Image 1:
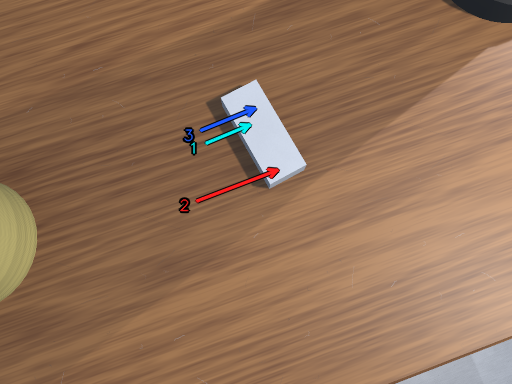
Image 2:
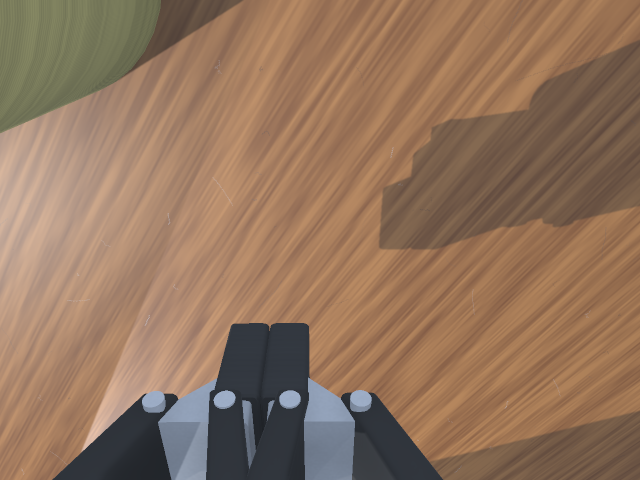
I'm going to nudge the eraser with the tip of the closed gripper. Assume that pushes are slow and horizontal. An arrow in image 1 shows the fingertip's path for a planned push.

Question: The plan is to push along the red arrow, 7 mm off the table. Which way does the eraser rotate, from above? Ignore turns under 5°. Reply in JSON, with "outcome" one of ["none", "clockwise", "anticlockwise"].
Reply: {"outcome": "anticlockwise"}

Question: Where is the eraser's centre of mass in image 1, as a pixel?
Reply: [262, 134]
